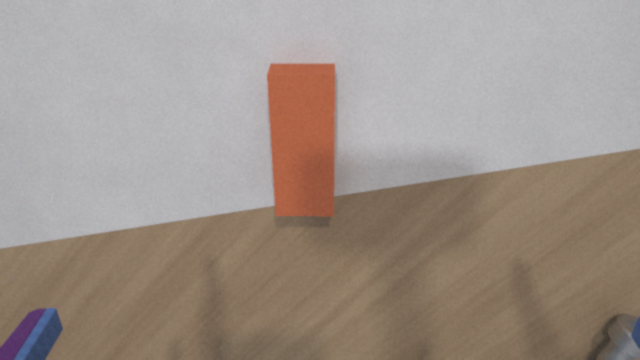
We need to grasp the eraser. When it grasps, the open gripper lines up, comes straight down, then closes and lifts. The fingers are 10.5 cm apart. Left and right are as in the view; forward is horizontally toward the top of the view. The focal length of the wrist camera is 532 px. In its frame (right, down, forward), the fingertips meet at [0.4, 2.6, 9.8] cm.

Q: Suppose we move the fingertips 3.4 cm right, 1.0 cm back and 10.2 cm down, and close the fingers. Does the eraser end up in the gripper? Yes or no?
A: No
